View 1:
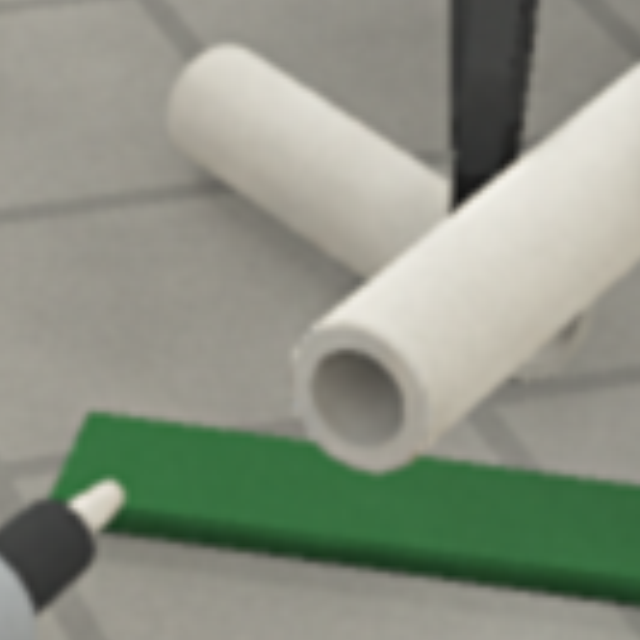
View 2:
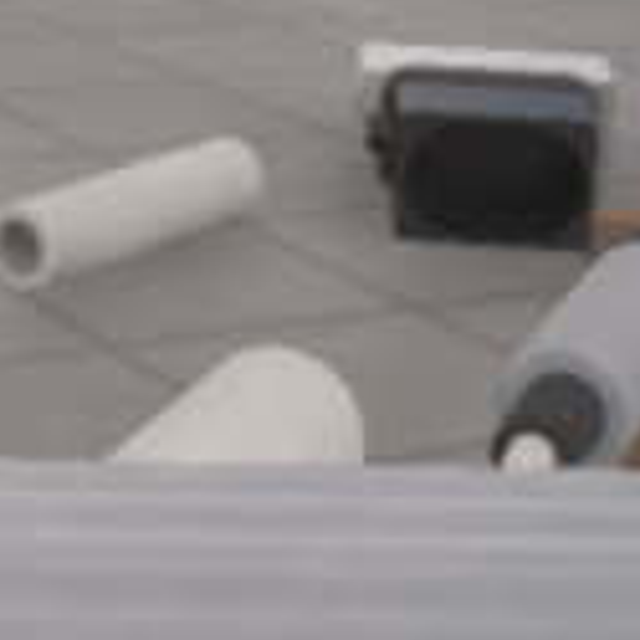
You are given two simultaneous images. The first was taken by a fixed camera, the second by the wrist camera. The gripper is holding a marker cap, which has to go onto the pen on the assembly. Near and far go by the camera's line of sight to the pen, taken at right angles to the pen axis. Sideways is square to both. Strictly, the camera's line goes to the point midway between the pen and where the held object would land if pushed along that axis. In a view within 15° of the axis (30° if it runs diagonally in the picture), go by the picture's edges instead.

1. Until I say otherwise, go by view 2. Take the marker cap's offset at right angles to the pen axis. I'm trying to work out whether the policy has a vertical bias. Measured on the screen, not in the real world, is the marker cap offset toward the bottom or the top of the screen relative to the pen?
Top
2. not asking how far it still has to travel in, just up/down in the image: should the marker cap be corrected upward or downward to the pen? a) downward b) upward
a
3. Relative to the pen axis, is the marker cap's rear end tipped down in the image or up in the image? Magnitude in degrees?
0 deg
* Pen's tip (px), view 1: (111, 494)
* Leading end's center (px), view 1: (357, 398)
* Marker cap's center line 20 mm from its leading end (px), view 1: (494, 282)
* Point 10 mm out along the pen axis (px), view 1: (188, 432)
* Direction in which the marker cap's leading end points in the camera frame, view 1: [-0.53, 0.47, -0.71]
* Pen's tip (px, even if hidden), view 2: (508, 488)
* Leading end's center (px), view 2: (280, 431)
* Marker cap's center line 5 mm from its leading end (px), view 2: (254, 455)
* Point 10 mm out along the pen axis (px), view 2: (470, 540)
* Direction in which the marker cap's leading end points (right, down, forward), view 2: [0.41, -0.12, 0.90]
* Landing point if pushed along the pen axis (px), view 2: (337, 377)
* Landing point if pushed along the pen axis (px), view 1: (268, 474)
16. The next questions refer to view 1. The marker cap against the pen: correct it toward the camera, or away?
away
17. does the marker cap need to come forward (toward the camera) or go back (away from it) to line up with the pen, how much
back, 12 mm
